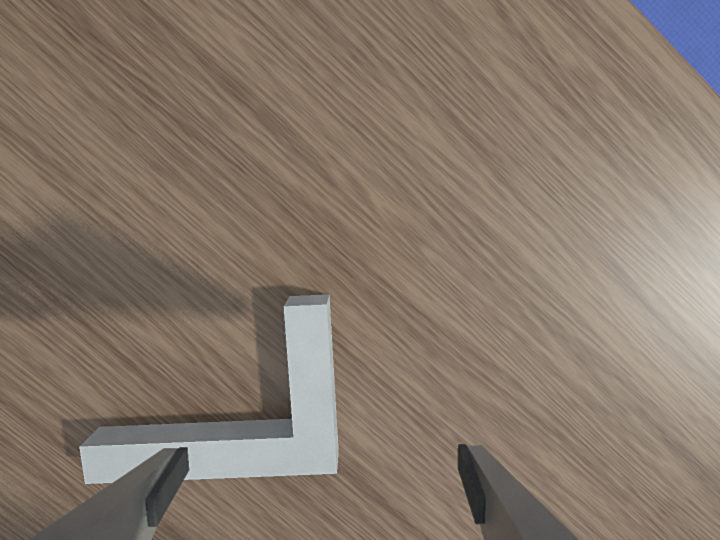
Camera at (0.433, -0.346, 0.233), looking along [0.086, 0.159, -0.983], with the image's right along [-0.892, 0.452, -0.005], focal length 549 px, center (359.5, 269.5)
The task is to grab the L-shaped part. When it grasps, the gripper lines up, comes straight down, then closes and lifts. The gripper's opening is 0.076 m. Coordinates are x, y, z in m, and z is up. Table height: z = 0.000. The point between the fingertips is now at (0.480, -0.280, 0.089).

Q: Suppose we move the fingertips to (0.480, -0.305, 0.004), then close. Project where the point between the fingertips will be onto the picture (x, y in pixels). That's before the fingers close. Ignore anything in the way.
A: (310, 306)

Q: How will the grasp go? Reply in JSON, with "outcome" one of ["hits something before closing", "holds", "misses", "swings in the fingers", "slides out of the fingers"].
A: {"outcome": "holds"}
